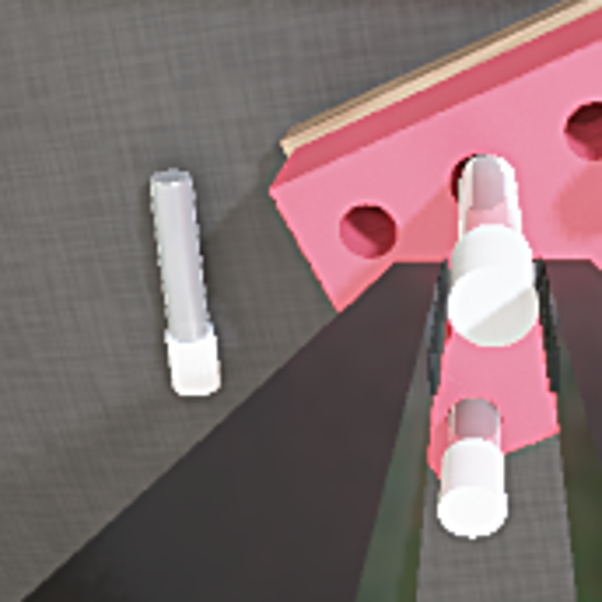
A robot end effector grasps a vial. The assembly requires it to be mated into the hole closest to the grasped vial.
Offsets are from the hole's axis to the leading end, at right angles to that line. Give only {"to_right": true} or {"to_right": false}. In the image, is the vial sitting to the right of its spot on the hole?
{"to_right": true}

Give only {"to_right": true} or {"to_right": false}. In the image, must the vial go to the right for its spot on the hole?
{"to_right": false}

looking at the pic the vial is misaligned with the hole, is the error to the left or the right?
to the right

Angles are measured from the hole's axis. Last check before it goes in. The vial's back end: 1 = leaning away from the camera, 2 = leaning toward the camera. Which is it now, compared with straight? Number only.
2

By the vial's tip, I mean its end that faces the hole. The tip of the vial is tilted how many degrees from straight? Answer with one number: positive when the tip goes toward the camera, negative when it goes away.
-2°
